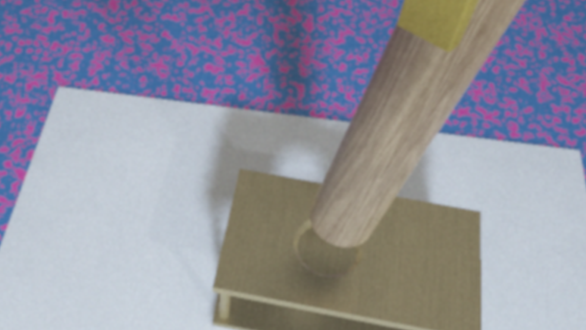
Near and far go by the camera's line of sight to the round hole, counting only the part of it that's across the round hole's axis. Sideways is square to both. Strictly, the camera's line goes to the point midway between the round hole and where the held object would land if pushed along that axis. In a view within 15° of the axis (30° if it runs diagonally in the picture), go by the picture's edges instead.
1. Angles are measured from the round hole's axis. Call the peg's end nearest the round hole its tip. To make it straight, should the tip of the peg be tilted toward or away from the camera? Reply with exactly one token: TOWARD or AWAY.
AWAY

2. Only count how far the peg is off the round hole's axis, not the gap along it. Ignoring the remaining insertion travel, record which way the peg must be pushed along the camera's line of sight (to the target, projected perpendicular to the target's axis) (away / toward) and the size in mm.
Away, 2.3 mm

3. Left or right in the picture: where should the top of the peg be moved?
Left
